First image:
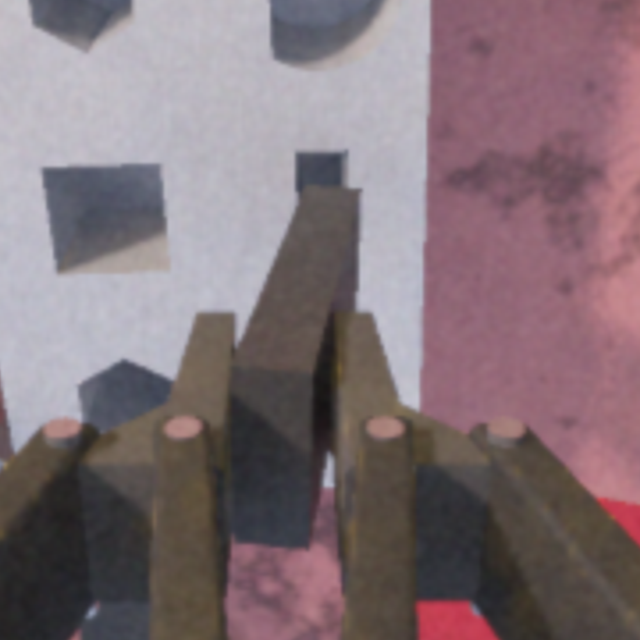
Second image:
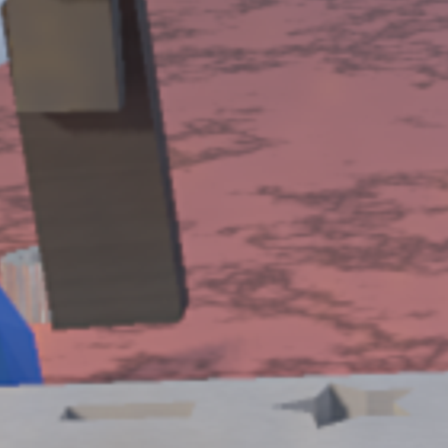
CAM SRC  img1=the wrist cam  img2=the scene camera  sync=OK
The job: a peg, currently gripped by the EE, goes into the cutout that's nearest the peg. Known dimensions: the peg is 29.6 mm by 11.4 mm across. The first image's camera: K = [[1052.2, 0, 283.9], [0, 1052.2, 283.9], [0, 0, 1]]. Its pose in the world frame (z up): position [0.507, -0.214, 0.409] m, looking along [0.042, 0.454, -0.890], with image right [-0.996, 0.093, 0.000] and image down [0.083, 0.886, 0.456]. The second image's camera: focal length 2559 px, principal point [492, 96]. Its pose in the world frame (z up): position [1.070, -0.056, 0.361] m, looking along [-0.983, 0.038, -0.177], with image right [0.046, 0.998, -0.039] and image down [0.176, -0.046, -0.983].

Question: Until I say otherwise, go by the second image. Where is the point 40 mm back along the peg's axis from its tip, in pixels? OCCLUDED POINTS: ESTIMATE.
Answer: [96, 151]
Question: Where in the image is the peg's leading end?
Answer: [121, 316]
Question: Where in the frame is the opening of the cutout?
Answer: [127, 411]
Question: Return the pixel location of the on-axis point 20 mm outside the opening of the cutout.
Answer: [122, 326]
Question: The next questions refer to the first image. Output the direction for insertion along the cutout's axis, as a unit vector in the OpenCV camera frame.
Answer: [0.00, -0.46, 0.89]
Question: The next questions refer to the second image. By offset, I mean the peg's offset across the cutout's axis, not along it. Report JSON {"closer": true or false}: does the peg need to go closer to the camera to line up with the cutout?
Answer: {"closer": true}
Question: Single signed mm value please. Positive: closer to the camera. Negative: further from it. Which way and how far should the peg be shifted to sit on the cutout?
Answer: 1.2
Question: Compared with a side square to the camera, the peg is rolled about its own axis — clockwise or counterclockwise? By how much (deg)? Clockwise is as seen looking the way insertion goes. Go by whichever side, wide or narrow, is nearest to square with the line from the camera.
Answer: clockwise, 13°
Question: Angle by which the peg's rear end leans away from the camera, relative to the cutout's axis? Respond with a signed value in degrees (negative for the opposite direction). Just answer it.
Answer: -8
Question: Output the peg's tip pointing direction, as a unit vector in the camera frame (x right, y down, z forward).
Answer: [0.09, 0.94, 0.32]
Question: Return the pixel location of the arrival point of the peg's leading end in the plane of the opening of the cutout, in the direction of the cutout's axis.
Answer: [127, 409]
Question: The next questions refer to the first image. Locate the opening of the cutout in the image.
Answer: [322, 213]
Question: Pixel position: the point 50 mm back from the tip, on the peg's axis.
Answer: [297, 371]
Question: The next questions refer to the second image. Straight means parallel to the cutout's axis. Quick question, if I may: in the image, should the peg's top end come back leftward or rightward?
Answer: It should come back 5° rightward.
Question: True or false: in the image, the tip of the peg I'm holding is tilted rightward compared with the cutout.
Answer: True
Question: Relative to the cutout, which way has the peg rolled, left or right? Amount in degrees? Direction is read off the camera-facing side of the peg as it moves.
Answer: left, 2°
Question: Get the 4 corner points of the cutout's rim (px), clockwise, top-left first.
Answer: [67, 405], [196, 401], [190, 416], [58, 421]
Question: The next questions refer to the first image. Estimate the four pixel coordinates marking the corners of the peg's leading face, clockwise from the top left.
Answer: [305, 185], [361, 188], [357, 321], [303, 317]
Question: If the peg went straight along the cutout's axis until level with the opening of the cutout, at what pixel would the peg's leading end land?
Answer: [327, 212]
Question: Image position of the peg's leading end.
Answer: [331, 254]
